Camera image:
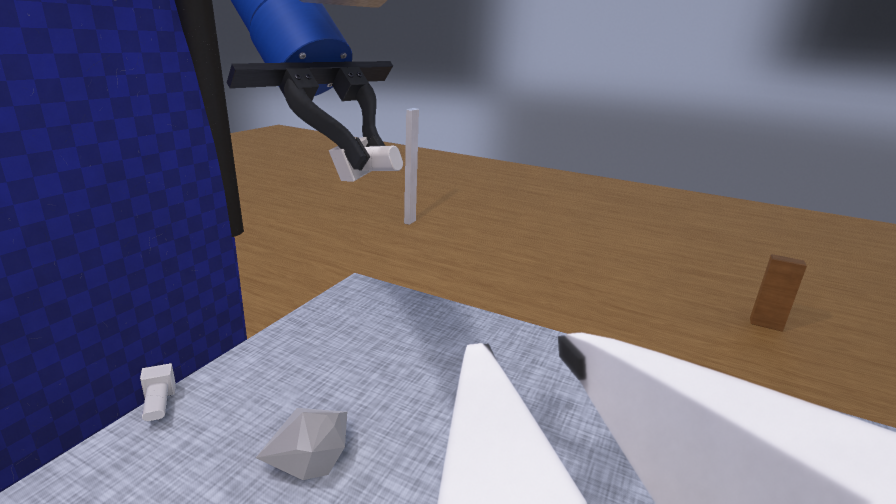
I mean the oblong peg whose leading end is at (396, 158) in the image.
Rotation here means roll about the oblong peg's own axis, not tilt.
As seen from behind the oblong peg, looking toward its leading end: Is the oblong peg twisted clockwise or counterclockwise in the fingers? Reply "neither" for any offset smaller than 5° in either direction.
clockwise
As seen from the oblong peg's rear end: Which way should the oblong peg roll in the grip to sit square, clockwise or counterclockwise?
counterclockwise
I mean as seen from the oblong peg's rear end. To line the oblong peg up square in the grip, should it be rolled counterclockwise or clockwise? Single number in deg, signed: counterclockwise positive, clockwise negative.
15
